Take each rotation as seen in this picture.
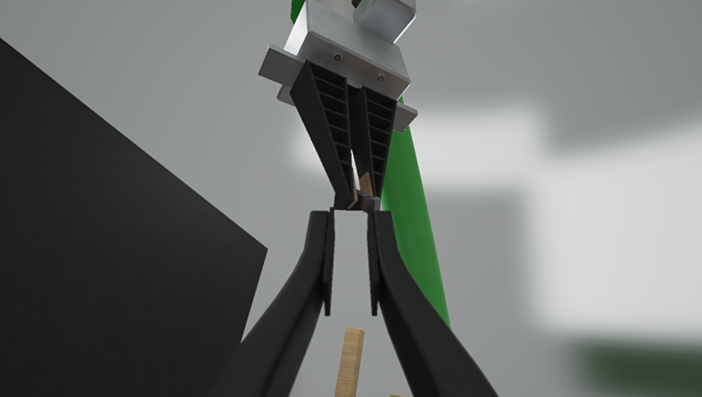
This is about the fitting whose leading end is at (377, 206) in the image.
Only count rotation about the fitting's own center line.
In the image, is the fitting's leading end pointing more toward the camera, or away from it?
Toward

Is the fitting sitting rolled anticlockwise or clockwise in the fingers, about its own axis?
Anticlockwise
